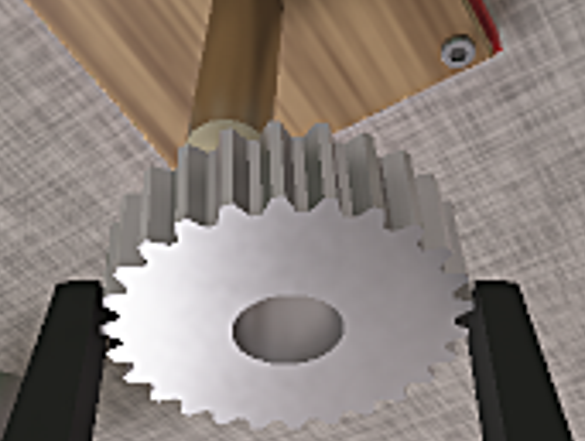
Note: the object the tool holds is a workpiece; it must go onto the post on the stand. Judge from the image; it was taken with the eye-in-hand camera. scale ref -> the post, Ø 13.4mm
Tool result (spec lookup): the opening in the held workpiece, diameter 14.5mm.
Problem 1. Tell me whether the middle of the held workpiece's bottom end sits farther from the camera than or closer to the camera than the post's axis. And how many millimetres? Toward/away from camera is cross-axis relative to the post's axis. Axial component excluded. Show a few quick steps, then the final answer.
Leading end at [283, 258], post at [227, 156]
Gap along the axis ≈ 23.1 mm
Pushed straight on, it lands at [290, 155]
Its miss has a component of 7.8 px closer to the camera
Scale that way ≈ 5.27 px/mm
Offset = 7.8 / 5.27 = 1.5 mm
=> 1.5 mm closer

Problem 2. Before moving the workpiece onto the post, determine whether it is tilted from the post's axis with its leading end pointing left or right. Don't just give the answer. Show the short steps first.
Leading end at [283, 258]
10 mm back along its center line: [287, 315]
If it were straight, that would be at [280, 311]
The difference has a component of 7.1 px right
At about 7.69 px/mm, that's 7.1 / 7.69 = 0.9 mm
Its tail end leans asin(0.9 / 10) = 5° that way, so its leading end points left
=> left

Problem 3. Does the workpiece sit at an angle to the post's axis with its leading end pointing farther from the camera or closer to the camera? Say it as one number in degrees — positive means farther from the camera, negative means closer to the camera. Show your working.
Leading end at [283, 258]
10 mm back along its center line: [287, 315]
If it were straight, that would be at [280, 311]
The difference has a component of 3.7 px farther from the camera
At about 5.3 px/mm, that's 3.7 / 5.3 = 0.7 mm
Its tail end leans asin(0.7 / 10) = 4° that way, so its leading end points closer to the camera
=> -4
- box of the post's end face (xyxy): [184, 120, 270, 190]
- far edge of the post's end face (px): [225, 190]
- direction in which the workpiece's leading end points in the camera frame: [-0.05, -0.79, 0.61]
